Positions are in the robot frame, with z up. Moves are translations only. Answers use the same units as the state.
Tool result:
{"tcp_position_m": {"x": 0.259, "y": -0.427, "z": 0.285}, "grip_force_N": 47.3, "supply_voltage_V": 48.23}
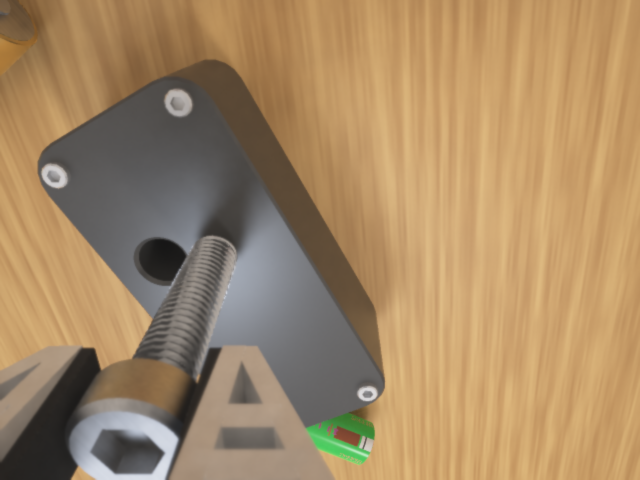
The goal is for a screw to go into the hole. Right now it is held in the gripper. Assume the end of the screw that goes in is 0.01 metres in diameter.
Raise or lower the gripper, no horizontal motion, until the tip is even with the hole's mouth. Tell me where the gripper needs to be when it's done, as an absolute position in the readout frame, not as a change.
{"x": 0.259, "y": -0.427, "z": 0.283}
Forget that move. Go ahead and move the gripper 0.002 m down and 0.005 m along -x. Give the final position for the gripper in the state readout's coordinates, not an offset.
{"x": 0.254, "y": -0.427, "z": 0.283}
